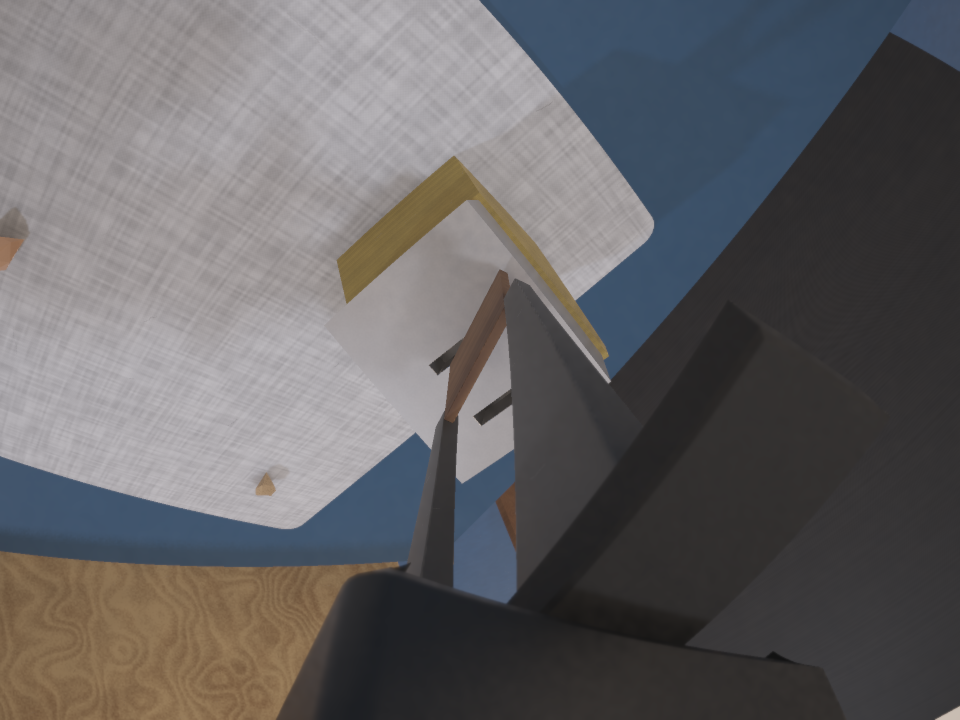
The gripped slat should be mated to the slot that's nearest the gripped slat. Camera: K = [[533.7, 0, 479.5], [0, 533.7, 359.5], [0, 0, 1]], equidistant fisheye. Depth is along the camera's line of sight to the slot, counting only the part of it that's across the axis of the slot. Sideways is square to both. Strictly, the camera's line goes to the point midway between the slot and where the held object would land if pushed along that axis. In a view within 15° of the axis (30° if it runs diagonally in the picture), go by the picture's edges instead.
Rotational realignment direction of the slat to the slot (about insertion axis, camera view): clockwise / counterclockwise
clockwise

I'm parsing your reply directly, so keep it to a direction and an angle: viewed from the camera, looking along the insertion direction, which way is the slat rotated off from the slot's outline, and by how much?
counterclockwise 24°

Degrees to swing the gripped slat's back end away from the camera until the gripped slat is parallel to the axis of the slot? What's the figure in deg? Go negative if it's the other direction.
-4

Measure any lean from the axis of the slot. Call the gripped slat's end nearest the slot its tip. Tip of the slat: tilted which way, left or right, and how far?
10° to the left

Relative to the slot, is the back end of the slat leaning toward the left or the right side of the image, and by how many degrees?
Toward the right side, 10 degrees

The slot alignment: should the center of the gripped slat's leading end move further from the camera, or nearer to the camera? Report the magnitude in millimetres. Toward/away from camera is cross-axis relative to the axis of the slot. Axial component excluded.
6 mm further

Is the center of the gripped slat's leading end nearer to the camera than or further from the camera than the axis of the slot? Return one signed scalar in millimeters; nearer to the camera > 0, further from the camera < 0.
6
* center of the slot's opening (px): (476,336)
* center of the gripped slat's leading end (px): (477,320)
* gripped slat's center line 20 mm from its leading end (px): (477,343)
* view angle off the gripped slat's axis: 21°
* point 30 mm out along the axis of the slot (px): (463,361)
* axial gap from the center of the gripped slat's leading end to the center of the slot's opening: 3 mm
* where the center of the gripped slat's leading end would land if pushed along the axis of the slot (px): (478,318)
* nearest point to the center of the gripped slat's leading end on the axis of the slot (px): (475,338)
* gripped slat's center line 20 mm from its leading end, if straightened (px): (469,334)
